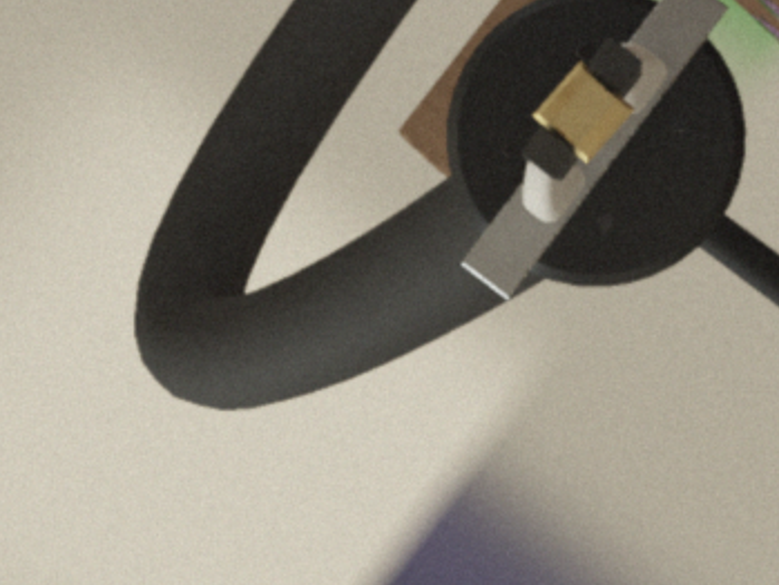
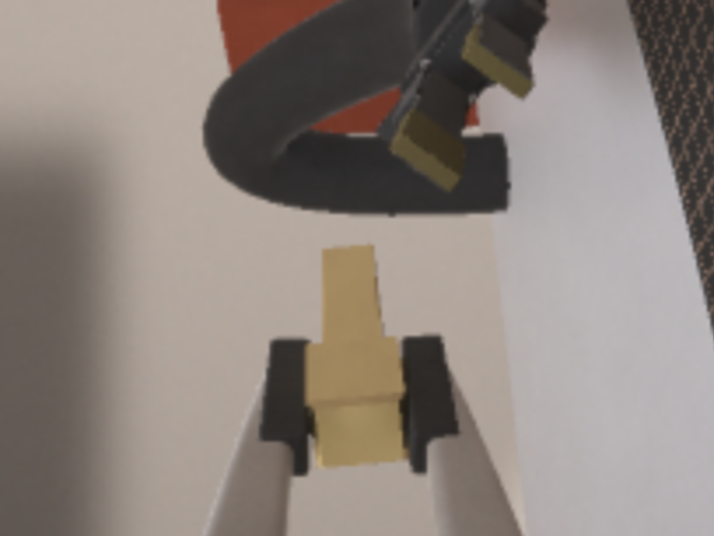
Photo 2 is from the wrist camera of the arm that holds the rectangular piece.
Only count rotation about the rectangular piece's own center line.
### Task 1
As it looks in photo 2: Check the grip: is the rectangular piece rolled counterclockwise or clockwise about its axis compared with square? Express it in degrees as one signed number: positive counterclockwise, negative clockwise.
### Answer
4
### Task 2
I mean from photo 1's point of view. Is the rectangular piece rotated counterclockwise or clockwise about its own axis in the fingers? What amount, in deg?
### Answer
Clockwise, 4°
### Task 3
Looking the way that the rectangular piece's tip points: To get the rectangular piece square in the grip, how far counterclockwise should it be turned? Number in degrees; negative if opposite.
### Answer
-4
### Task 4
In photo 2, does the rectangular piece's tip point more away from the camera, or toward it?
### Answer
Away
